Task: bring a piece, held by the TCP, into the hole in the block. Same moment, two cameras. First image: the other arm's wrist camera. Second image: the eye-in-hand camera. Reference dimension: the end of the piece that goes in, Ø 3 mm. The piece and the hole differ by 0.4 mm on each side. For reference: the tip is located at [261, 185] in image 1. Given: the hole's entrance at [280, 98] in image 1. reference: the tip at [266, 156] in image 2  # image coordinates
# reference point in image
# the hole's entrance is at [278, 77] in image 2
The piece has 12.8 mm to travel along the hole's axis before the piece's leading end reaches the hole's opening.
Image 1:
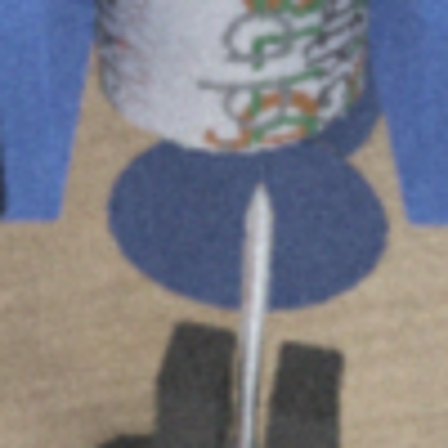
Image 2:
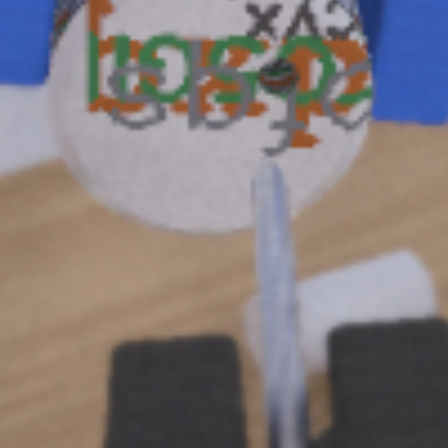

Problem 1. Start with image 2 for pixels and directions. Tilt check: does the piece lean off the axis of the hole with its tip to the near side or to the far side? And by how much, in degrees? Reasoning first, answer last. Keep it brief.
Tip at [266, 156]
30 mm back along its center line: [284, 371]
If it were straight, that would be at [293, 377]
The difference has a component of 7.1 px to the near side
At about 11.65 px/mm, that's 7.1 / 11.65 = 0.6 mm
Its back end leans asin(0.6 / 30) = 1° that way, so its tip points to the far side
Answer: Far side, 1°

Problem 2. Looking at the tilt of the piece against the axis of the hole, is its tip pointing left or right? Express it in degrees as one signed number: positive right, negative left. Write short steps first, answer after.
Tip at [266, 156]
30 mm back along its center line: [284, 371]
If it were straight, that would be at [293, 377]
The difference has a component of 7.9 px left
At about 14.46 px/mm, that's 7.9 / 14.46 = 0.5 mm
Its back end leans asin(0.5 / 30) = 1° that way, so its tip points right
Answer: +1

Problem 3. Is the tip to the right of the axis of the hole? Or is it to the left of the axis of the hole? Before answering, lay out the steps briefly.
Tip at [266, 156], hole at [278, 77]
Gap along the axis ≈ 12.8 mm
Pushed straight in, it lands at [258, 83]
Its miss has a component of 20.9 px left
Scale that way ≈ 11.16 px/mm
Offset = 20.9 / 11.16 = 1.9 mm
Answer: Left

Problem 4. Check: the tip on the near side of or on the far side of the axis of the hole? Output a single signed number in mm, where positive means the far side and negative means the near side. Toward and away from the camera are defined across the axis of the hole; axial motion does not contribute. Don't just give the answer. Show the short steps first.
Image 2: tip at [266, 156], hole at [278, 77]
Image 1: tip at [261, 185], hole at [280, 98]
Let g be the gap along the axis, d the offset away from image 2's camera, and s the offset to the right in image 2
s ≈ -1.9 mm
In image 2 it looks 6.4 mm out along the axis: 0.48 g + 0.88 d + 0.01 s = 6.4
In image 1 it looks 10.0 mm out along the axis: 0.81 g - 0.57 d + 0.11 s = 10.0
Solving: g = 12.8 mm, d = 0.3 mm
Answer: +0.3
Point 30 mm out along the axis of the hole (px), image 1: [271, 299]
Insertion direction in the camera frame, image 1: [0.01, -0.88, -0.47]
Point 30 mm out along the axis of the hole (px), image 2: [304, 265]
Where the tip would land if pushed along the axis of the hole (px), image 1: [264, 94]
